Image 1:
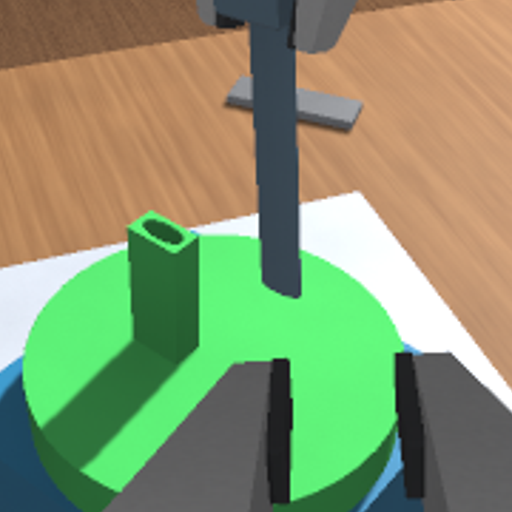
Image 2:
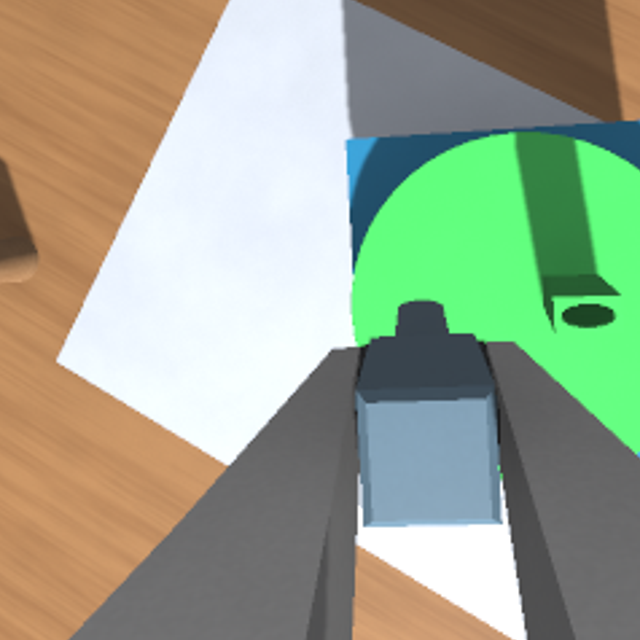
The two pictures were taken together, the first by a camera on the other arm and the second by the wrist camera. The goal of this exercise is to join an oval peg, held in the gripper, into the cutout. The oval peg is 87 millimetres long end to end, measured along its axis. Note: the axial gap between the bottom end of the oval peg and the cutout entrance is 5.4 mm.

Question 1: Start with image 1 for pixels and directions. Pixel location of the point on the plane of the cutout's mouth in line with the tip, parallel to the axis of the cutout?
[280, 310]

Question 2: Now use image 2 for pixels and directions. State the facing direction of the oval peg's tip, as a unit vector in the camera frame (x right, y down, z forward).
[0.07, -0.01, 1.00]

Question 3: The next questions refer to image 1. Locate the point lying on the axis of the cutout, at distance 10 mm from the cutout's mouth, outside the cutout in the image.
[161, 195]

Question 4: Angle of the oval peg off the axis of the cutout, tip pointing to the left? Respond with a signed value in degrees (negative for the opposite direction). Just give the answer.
-4

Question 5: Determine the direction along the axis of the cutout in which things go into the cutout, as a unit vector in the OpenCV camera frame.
[-0.04, 0.82, 0.57]

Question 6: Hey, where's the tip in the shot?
[281, 290]

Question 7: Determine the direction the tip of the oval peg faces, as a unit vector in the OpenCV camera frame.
[0.04, 0.86, 0.51]

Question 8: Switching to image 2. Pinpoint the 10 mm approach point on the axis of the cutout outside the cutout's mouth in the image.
[595, 324]

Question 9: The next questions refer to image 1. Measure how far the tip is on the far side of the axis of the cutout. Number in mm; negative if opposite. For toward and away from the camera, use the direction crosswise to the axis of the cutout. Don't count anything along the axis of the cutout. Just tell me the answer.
-24.4

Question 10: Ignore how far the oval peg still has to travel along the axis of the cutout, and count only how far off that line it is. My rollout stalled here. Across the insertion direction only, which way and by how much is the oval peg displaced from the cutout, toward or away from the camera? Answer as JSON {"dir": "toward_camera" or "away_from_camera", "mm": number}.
{"dir": "toward_camera", "mm": 24.4}

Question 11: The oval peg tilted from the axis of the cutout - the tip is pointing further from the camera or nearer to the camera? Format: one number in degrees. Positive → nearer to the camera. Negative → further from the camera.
4

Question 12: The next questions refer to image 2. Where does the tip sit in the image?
[420, 307]

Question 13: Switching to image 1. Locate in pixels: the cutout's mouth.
[162, 231]

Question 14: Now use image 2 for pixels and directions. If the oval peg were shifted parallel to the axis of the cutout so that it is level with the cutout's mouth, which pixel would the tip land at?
[422, 303]

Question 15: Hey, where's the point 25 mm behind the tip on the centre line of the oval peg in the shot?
[421, 331]

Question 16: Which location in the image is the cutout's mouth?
[588, 315]

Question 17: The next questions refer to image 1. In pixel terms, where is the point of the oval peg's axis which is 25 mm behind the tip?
[277, 185]

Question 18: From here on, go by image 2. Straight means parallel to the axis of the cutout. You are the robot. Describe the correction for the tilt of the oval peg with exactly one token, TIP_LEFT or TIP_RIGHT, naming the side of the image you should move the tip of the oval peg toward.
TIP_RIGHT

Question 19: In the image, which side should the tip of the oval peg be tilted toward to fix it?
Right

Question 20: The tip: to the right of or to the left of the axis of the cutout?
left

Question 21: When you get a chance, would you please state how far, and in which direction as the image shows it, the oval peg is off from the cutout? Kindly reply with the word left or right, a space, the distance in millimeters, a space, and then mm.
left 34.9 mm
